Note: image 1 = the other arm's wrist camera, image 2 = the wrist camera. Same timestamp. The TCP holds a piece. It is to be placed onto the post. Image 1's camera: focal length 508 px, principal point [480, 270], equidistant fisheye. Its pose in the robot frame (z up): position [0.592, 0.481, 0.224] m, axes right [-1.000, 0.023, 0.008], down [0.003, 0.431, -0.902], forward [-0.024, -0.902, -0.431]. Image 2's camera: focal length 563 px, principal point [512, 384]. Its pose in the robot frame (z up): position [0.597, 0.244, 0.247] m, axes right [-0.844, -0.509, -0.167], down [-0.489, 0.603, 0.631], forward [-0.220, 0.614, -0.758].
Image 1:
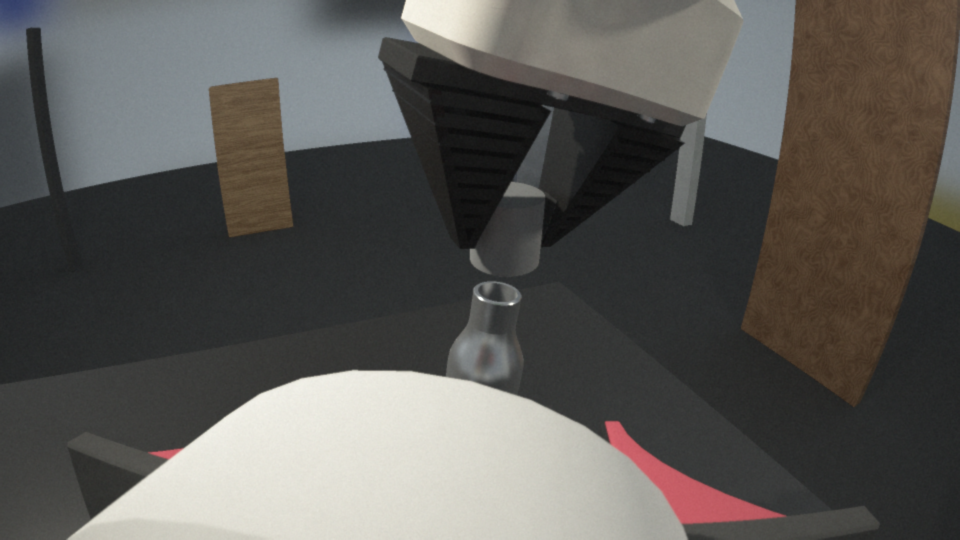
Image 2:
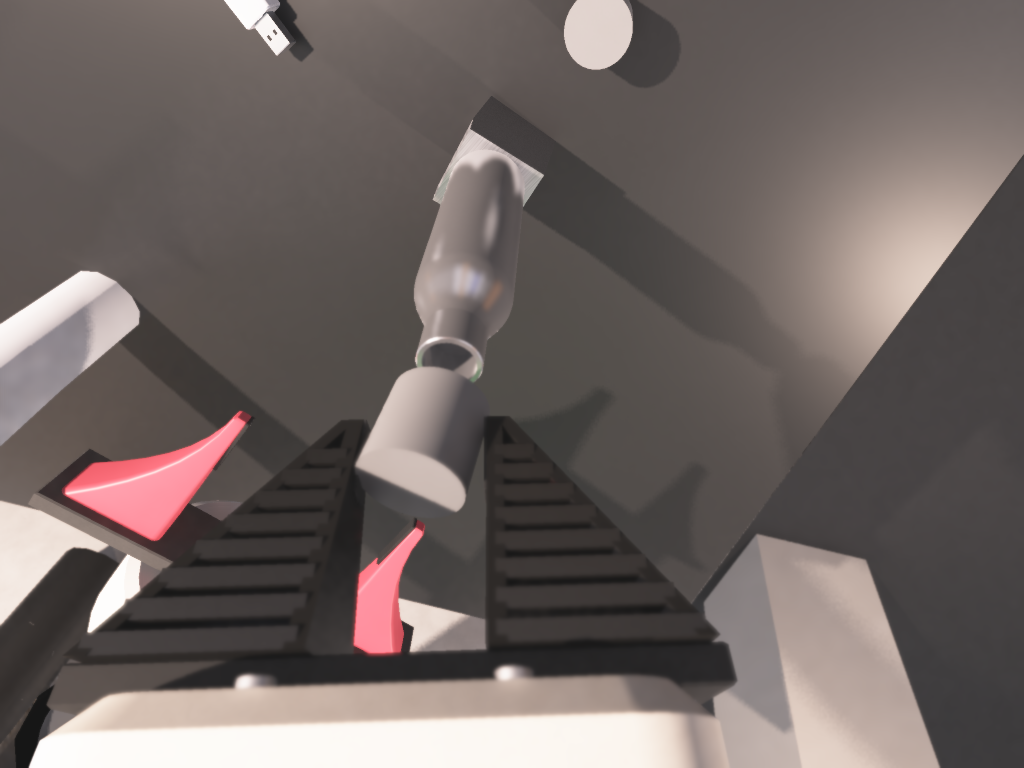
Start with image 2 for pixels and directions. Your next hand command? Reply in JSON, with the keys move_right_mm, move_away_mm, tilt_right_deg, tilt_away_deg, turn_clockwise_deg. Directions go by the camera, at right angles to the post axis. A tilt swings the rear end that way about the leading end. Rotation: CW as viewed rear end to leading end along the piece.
{"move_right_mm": -0.1, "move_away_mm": -0.6, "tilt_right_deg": 7, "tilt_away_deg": -3, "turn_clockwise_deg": 0}
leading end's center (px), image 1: [504, 259]
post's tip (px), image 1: [497, 292]
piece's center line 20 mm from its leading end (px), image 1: [508, 202]
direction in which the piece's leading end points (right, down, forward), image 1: [-0.03, 0.87, 0.50]
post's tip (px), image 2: [449, 364]
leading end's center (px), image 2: [441, 403]
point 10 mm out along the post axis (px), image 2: [442, 393]
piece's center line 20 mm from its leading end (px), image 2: [414, 474]
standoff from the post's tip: 12.4 mm
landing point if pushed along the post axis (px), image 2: [449, 366]
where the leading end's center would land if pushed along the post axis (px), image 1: [498, 293]

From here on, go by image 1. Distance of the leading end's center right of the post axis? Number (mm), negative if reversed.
+0.4
